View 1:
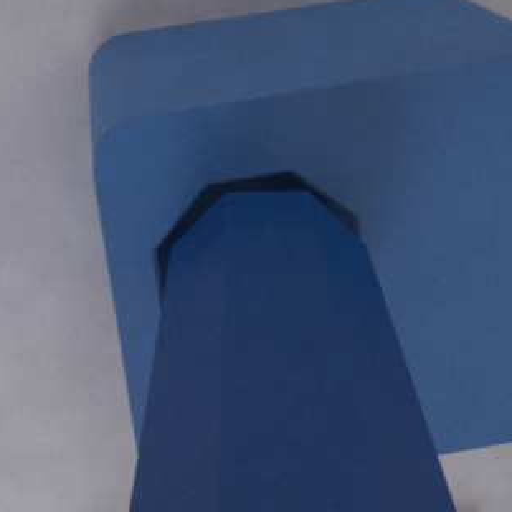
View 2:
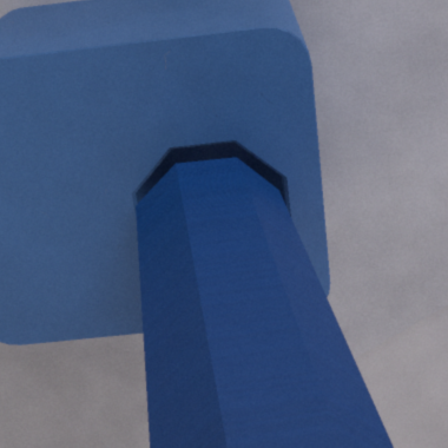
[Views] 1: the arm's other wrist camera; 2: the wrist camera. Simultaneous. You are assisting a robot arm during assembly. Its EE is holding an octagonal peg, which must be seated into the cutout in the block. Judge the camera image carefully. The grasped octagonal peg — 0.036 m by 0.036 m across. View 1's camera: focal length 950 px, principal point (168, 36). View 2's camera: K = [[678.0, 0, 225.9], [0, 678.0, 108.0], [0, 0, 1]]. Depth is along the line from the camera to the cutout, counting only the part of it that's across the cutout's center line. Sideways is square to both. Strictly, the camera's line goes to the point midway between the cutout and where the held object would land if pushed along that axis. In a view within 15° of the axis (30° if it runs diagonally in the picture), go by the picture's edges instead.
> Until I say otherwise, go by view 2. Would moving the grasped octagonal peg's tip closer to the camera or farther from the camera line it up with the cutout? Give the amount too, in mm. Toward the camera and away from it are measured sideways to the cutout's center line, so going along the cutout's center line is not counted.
Closer, 0.2 mm
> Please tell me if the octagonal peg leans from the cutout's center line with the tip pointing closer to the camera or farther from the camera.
Closer
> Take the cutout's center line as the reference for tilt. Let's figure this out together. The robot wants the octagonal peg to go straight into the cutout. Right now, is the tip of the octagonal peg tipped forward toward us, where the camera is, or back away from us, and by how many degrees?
Forward toward us, 2.0 degrees.
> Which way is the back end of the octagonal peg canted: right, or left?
It's canted right.
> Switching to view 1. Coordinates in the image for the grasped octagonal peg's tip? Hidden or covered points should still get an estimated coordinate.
(268, 280)
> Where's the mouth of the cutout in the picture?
(260, 273)
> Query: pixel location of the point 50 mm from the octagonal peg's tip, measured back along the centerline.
(281, 439)
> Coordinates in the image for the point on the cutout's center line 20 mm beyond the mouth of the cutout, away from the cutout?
(282, 327)
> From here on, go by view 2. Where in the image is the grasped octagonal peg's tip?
(208, 220)
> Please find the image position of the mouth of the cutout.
(213, 214)
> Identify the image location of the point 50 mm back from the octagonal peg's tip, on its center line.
(243, 364)
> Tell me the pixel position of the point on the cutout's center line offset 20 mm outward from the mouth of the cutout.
(210, 257)
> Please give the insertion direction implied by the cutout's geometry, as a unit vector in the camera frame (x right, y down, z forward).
[0.01, -0.35, 0.94]
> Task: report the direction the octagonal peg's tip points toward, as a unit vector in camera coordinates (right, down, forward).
[-0.15, -0.39, 0.91]
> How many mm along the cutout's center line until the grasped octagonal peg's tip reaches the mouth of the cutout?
3.2 mm
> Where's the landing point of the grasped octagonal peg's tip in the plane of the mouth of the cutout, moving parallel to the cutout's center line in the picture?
(209, 214)
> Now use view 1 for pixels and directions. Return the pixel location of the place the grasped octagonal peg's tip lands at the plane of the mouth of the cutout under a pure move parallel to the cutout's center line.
(265, 272)
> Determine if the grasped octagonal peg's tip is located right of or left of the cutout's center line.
Right
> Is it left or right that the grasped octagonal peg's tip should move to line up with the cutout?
Left
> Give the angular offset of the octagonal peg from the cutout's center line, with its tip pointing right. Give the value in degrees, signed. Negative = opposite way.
7.8
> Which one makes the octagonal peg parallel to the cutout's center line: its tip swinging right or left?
Left
